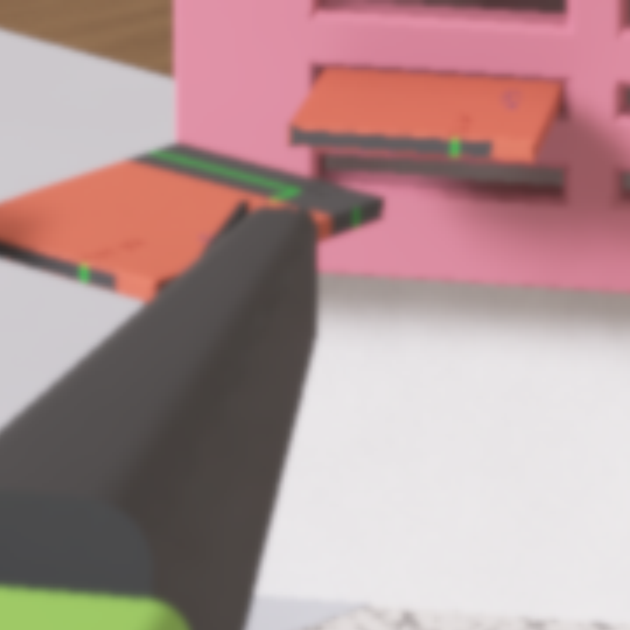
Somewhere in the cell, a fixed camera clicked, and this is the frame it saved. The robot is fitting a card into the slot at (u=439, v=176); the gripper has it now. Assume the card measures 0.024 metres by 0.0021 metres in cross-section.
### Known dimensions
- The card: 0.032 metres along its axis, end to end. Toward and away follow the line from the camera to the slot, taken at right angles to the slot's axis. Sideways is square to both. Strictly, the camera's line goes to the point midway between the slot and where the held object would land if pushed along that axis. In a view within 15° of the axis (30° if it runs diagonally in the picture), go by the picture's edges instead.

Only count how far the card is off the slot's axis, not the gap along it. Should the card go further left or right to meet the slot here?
right
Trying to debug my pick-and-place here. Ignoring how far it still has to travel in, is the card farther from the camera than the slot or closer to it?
Closer
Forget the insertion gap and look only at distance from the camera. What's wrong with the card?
Too close to the camera.
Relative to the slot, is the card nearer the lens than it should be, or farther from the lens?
Nearer
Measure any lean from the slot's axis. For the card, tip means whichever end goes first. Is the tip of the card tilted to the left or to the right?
The tip is tilted to the right.
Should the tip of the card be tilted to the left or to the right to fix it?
The tip should be tilted to the left.
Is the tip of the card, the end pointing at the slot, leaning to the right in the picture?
Yes
